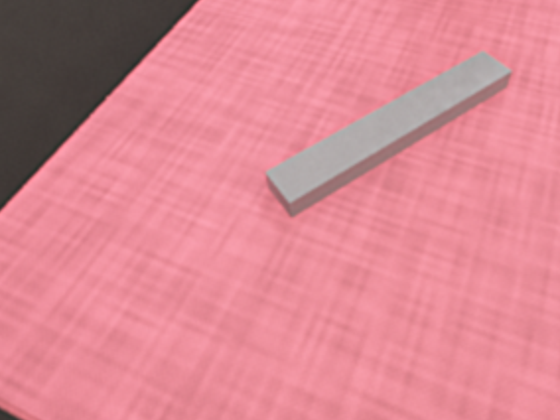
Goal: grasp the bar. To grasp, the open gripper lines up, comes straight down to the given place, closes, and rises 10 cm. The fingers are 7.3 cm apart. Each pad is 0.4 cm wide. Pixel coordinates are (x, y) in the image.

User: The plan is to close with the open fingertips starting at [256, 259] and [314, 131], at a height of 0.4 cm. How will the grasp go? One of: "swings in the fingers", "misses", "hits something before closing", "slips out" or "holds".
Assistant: slips out
